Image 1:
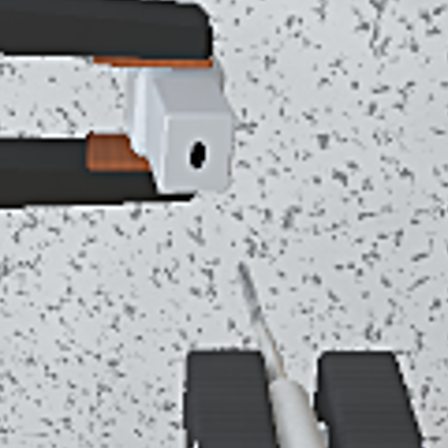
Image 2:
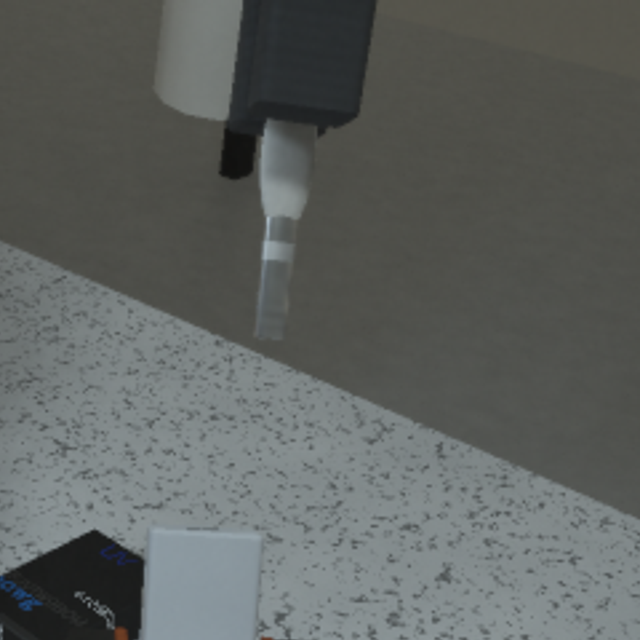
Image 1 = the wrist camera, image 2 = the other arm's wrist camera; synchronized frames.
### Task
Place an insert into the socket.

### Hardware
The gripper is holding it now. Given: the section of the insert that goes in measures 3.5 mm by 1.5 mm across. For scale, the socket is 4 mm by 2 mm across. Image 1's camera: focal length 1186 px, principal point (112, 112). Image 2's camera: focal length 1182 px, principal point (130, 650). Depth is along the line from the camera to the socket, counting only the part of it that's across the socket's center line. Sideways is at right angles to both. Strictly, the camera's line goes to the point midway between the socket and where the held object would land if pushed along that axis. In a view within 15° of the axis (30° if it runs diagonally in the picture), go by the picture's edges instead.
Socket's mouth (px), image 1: (197, 155)
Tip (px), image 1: (243, 273)
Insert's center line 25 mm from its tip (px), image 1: (288, 415)
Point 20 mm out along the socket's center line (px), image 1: (231, 234)
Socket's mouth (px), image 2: (204, 529)
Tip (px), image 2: (269, 338)
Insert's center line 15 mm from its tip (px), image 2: (285, 184)
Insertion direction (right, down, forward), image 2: [-0.06, 0.98, 0.17]
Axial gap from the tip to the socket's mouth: 19.8 mm
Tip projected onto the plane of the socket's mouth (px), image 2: (254, 530)
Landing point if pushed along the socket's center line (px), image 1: (208, 192)
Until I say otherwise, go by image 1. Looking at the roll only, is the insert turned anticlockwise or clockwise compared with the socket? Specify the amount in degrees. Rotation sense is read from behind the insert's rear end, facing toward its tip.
Hard to tell from this view: somewhere between 4.0° clockwise and 29.0° anticlockwise. I'd look again from closer, or from another side.
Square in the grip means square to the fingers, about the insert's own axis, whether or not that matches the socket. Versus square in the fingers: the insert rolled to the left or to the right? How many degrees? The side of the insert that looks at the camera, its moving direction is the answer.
Can't tell exactly from this view: probably between 29.0° left and 4.0° right. A closer look or another angle would help.
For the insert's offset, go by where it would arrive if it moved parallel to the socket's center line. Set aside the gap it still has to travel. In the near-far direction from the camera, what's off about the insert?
It's too far from the camera.
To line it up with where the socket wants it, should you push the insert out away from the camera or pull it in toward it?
Pull in
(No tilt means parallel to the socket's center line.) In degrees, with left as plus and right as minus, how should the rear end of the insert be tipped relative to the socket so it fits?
-3.1°
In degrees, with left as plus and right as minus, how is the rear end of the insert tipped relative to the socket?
+3.1°
